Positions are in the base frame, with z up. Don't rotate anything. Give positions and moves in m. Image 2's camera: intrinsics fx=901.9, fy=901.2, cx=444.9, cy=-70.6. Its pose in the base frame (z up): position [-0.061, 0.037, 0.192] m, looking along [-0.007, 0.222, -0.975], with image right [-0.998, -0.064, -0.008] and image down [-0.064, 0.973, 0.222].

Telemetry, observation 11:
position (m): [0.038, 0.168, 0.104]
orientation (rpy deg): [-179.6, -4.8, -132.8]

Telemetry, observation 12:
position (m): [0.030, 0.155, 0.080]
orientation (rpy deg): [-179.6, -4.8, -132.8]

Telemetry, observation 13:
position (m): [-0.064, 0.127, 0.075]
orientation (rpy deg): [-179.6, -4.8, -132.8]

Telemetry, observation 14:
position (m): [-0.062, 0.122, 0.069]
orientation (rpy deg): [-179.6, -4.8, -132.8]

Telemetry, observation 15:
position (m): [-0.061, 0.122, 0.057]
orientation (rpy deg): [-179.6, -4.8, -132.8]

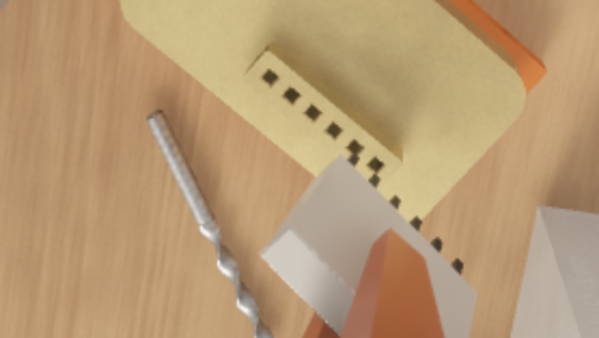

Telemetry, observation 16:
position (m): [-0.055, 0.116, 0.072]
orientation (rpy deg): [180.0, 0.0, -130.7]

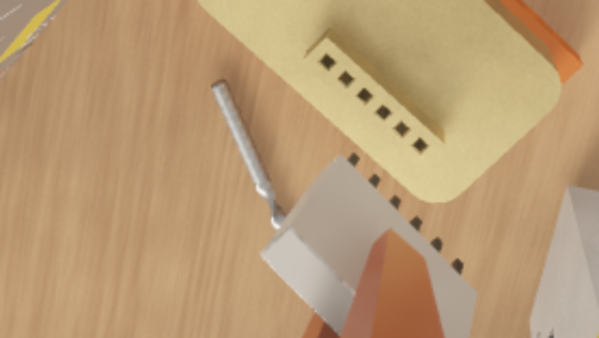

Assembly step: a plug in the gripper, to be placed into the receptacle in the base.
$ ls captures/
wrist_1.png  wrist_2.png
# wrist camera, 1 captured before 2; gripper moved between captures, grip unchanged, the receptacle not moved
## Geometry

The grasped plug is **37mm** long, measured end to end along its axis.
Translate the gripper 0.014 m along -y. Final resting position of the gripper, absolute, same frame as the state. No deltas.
[-0.055, 0.102, 0.072]
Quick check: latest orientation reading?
[180.0, 0.0, -130.7]
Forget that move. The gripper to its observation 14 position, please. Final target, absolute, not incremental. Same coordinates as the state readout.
[-0.062, 0.122, 0.069]
